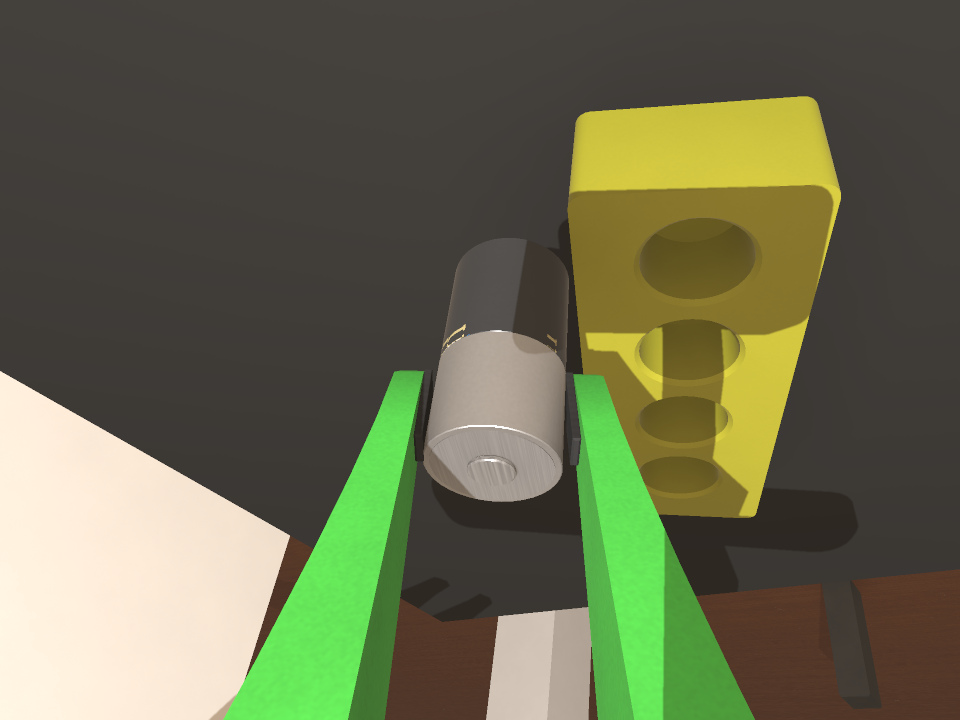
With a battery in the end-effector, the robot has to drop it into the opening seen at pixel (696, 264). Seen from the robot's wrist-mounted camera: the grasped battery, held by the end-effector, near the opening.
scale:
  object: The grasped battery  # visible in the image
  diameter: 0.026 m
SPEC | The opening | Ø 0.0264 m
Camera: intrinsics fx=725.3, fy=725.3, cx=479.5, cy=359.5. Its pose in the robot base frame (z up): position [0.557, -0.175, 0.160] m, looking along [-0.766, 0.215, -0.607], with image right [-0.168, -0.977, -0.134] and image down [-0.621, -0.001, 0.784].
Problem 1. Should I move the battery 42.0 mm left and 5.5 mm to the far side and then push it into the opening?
No. That move goes the wrong way. Tilt the battery's back end 2° left and 2° to the far side, pivoting on its tip. Move the battery 42.0 mm right and 5.5 mm to the far side. Then guide it straight in.
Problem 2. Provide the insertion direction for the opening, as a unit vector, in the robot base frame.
[0.00, 0.00, -1.00]
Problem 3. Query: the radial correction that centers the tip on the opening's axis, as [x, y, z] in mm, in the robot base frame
[-8.1, -41.6, 0.0]
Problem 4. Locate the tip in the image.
[511, 280]
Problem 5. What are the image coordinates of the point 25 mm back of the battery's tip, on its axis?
[502, 364]
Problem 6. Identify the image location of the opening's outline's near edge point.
[704, 221]
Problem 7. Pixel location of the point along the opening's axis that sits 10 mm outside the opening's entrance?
[698, 295]
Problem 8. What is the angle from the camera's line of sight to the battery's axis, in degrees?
44
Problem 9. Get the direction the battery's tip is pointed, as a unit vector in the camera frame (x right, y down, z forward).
[0.10, -0.76, 0.64]
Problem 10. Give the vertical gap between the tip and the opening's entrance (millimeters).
11.9
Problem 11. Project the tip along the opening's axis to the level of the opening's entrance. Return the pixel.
[517, 244]
